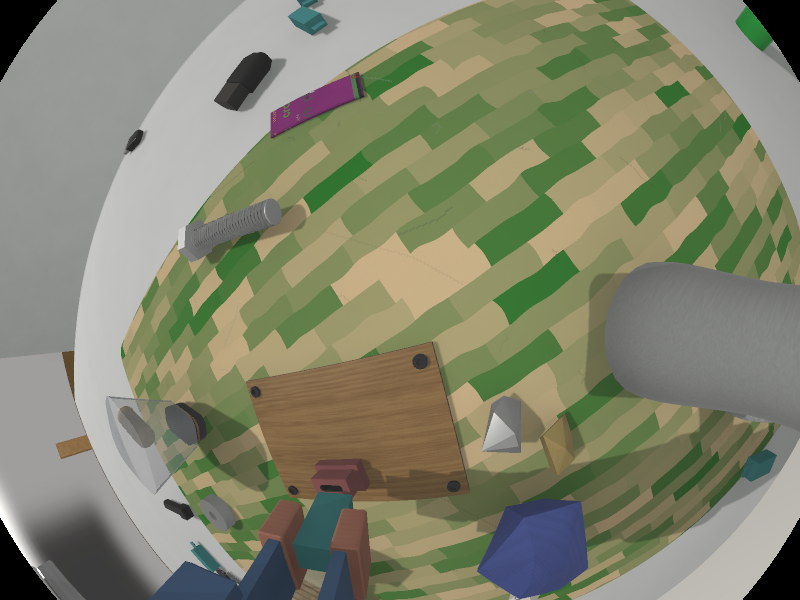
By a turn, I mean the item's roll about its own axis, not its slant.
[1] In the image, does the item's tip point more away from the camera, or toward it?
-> Away
